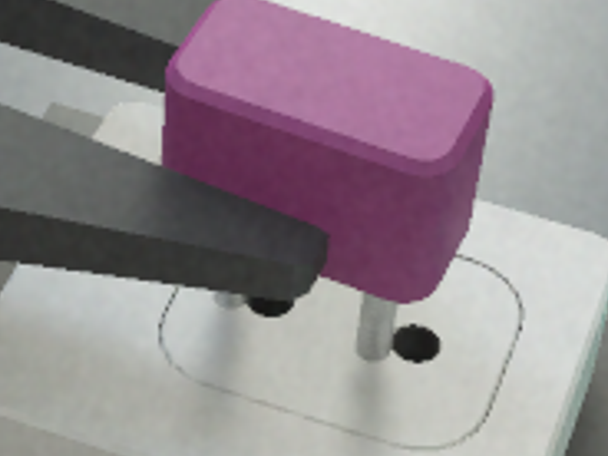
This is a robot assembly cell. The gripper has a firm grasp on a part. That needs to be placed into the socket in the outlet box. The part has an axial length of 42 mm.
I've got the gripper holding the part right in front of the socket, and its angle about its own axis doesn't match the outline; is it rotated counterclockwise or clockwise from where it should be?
It's rotated 4° clockwise from where it should be.
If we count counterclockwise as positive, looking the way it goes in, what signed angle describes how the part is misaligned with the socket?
-4°
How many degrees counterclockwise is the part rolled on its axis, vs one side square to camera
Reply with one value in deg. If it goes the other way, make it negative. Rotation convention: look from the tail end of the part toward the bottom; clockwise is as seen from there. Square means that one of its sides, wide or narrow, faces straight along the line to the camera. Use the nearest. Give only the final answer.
-18
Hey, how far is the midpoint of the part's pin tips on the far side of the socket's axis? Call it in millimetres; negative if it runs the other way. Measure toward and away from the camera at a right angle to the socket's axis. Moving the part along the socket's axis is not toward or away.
-2.6
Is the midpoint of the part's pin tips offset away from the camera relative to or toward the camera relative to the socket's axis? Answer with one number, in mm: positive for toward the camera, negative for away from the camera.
2.6
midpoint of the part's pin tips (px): x=300, y=325
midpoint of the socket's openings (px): x=342, y=320
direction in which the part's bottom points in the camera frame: [-0.03, 0.70, 0.71]
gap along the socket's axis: 1.1 mm
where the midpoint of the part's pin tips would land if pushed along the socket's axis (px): x=299, y=331
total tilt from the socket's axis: 0°
